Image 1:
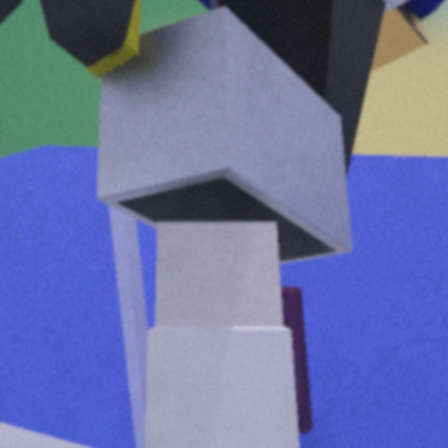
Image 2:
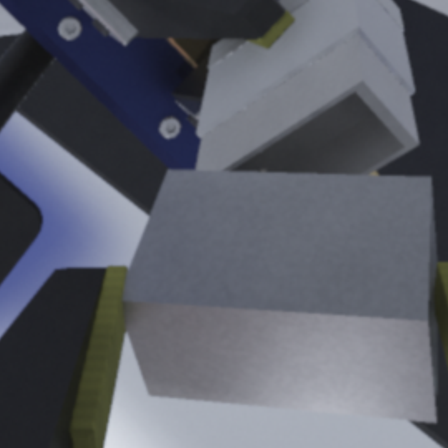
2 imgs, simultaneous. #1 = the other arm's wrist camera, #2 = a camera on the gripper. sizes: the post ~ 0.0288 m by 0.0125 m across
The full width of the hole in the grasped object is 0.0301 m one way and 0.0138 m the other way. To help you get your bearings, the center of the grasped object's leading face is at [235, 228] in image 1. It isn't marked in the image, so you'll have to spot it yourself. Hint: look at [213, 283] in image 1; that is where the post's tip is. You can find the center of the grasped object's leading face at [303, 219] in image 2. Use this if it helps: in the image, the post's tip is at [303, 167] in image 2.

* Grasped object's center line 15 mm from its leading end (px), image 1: [231, 115]
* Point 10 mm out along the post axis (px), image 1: [212, 209]
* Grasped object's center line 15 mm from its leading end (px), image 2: [283, 324]
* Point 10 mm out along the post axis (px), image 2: [302, 221]
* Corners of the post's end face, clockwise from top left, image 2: [191, 189], [362, 80], [419, 144], [249, 245]
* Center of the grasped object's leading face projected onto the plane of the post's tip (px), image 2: [303, 187]
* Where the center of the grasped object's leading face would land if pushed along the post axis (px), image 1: [236, 275]
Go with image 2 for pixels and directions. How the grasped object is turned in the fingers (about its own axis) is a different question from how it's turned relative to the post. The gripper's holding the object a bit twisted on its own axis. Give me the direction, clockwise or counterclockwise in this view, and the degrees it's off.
Counterclockwise, 9°
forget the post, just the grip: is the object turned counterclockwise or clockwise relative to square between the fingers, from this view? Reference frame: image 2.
counterclockwise
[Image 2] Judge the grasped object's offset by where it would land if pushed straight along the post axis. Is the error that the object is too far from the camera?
Yes
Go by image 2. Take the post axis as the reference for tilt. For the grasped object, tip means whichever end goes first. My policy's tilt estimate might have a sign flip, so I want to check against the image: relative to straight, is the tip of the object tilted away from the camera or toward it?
The tip is tilted toward the camera.
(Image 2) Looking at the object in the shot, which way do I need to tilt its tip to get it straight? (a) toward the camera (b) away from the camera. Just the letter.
b
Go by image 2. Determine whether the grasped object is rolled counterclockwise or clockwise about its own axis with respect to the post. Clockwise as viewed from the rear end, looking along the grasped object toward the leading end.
Clockwise
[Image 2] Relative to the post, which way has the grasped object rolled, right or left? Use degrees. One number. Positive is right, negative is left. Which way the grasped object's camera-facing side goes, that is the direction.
+31
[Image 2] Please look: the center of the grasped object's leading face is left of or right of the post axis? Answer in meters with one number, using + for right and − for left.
+0.0001
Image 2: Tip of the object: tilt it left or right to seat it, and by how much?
Left by 8°
